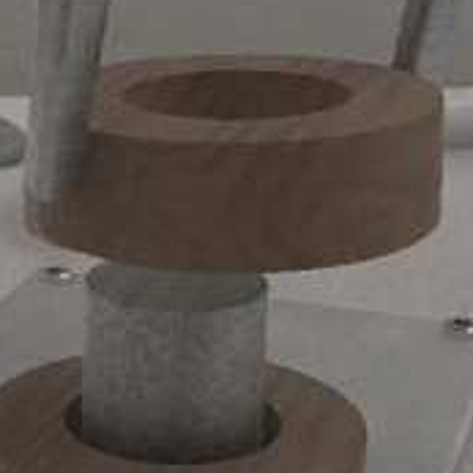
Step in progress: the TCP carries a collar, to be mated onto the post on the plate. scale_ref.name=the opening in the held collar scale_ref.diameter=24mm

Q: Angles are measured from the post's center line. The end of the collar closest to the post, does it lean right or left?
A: It leans right.
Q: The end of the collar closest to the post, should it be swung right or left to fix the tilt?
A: It should be swung left.
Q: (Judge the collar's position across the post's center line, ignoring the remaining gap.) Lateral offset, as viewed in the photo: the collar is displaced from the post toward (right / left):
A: Right
